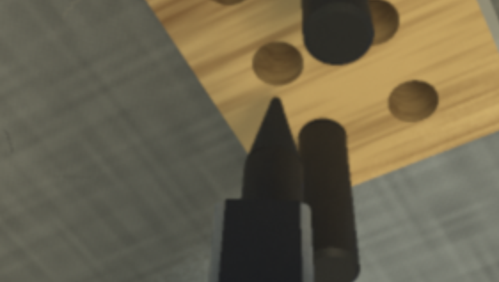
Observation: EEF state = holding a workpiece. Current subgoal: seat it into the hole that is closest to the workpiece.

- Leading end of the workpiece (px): (276, 100)
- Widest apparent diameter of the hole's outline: 52 px
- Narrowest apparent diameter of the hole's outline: 44 px
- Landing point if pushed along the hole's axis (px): (276, 77)
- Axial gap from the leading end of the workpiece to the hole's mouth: 9.0 mm
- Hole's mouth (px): (277, 64)
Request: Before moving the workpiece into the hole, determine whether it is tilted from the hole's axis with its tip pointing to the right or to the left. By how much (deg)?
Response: Right, 0.6°
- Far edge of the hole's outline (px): (277, 85)
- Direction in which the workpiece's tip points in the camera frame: [0.05, -0.54, 0.84]
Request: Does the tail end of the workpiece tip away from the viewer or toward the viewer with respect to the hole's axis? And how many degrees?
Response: Toward, 0.4°
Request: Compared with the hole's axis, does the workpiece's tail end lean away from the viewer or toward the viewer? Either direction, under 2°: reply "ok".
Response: ok
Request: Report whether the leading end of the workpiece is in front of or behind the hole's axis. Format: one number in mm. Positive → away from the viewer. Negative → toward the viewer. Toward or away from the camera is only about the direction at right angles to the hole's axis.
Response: 3.3
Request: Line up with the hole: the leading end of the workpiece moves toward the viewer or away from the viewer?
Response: Toward
